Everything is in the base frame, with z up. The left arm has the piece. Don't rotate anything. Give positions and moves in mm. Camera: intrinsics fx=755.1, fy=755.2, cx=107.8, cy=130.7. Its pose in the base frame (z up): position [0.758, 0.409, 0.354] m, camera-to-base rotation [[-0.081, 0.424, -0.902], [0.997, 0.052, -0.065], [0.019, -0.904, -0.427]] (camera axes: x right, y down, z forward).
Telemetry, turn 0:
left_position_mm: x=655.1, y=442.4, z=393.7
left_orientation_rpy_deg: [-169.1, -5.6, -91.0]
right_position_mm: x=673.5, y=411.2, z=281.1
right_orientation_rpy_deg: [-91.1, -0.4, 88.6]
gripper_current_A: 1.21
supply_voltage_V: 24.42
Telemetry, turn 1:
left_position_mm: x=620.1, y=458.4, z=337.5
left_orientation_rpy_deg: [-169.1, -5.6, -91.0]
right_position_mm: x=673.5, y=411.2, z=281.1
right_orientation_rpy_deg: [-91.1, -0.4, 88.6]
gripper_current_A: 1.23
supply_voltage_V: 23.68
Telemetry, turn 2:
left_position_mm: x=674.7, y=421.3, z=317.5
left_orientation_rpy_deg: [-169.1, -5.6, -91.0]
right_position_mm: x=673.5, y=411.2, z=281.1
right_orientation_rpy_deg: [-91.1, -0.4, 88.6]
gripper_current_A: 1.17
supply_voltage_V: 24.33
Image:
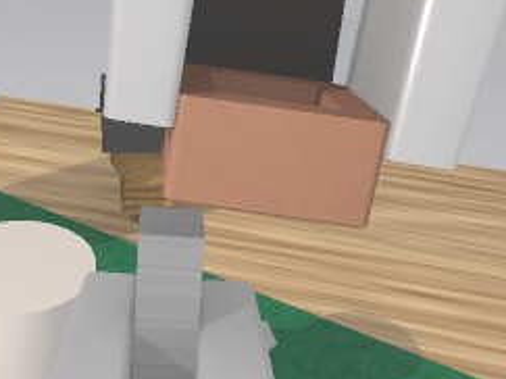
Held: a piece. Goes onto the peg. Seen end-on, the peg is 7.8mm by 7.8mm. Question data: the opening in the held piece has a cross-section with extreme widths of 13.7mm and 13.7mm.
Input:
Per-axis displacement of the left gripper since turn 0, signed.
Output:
x=19.6, y=-21.1, z=-76.2
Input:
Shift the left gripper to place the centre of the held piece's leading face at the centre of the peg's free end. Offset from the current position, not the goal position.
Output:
x=2.2, y=-9.7, z=-4.7
